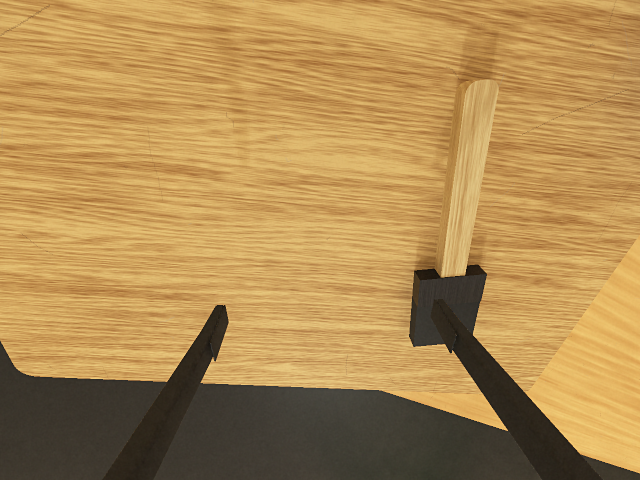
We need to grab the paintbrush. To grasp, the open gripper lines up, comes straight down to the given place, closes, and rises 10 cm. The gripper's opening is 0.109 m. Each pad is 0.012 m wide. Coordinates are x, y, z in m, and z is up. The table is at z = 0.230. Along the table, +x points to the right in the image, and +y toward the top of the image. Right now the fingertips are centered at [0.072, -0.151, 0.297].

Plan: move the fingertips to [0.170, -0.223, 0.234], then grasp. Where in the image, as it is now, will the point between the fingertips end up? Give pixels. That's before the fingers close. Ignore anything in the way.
[439, 322]

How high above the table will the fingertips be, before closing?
0.004 m

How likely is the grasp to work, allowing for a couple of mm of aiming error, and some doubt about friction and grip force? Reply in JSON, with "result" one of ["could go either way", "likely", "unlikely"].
{"result": "likely"}

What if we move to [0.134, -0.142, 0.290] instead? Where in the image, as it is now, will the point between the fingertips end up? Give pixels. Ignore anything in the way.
[443, 286]

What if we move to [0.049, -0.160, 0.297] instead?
[289, 324]

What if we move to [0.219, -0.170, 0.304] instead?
[595, 339]

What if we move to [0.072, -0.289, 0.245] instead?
[324, 388]
